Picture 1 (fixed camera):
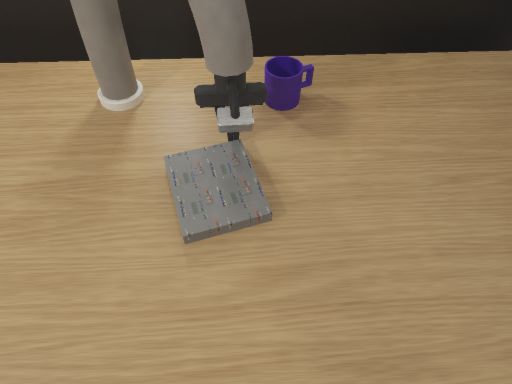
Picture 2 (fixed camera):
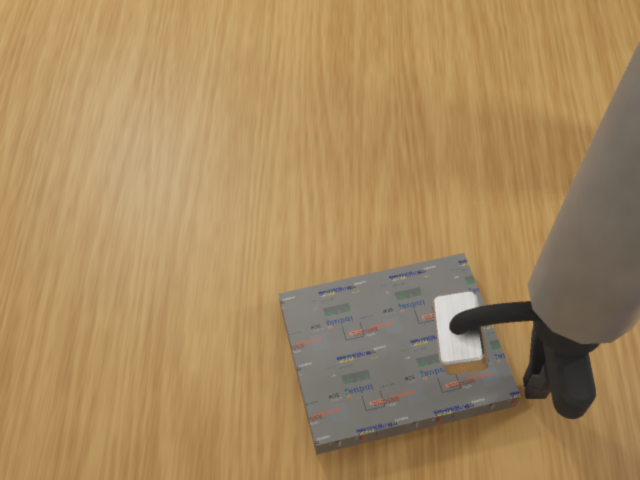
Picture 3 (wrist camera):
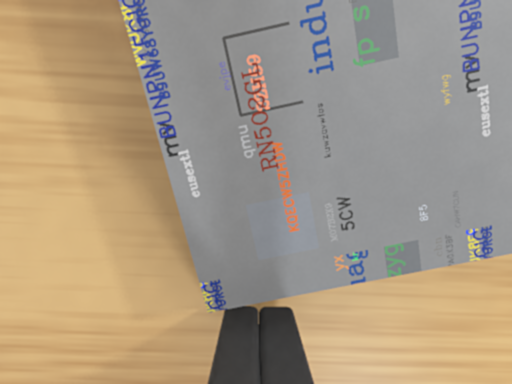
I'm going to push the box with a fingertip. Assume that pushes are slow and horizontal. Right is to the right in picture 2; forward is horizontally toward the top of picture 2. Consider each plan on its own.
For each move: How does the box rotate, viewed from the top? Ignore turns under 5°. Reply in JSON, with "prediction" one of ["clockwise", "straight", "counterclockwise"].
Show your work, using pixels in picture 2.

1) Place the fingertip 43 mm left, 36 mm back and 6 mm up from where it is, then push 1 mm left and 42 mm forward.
Center of mass: (394, 348)
Path: (487, 427) to (481, 378)
Looking along the push, its line passes 70 mm right of the center of mass.
Pushing on the right turns it counterclockwise.
Answer: {"prediction": "counterclockwise"}

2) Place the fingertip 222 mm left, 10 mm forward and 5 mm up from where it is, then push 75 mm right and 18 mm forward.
Center of mass: (394, 348)
Path: (266, 375) to (355, 355)
Looking along the push, its line passes 1 mm left of the center of mass.
That leaves almost no lever to turn it.
Answer: {"prediction": "straight"}

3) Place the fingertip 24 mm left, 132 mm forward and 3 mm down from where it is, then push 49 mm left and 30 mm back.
Center of mass: (394, 348)
Path: (487, 253) to (435, 282)
Looking along the push, its line passes 36 mm right of the center of mass.
Pushing on the right turns it counterclockwise.
Answer: {"prediction": "counterclockwise"}
